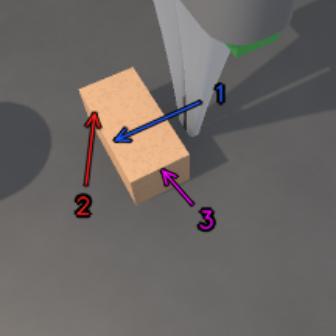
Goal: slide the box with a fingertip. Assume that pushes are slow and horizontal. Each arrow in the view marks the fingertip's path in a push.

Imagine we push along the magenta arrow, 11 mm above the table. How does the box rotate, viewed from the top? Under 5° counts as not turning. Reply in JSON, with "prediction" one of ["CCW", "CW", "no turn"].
{"prediction": "no turn"}
